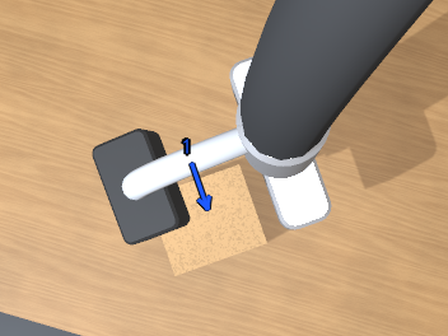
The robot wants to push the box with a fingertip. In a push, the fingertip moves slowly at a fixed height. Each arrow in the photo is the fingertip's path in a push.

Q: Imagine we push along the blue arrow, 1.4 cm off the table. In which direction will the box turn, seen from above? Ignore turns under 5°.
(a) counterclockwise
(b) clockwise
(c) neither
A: c
